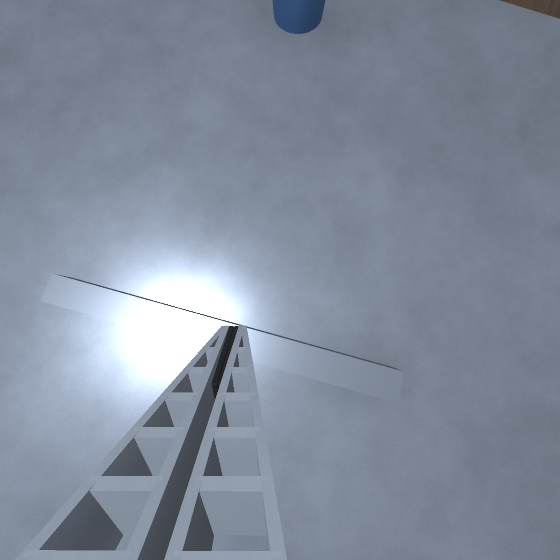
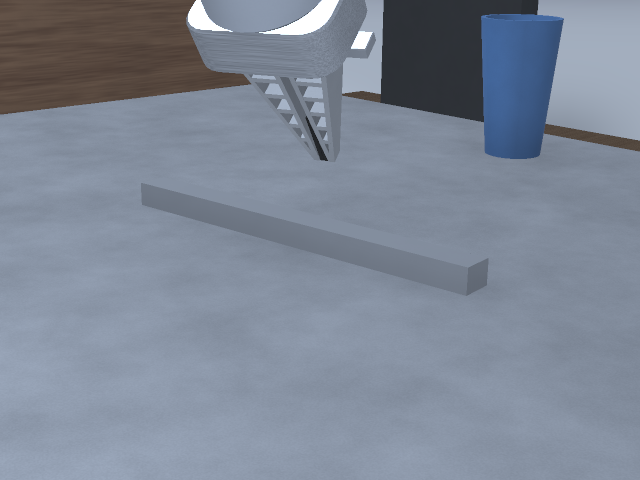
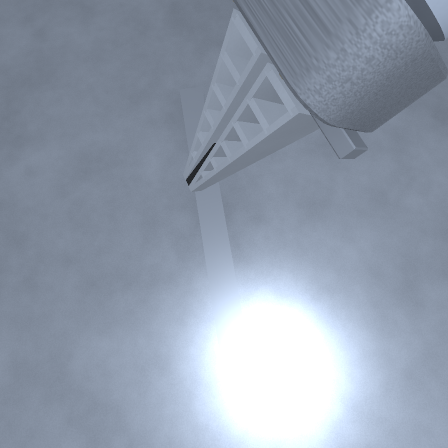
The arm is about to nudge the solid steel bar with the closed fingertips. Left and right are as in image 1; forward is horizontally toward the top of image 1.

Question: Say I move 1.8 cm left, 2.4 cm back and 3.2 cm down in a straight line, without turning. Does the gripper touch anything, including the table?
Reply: No
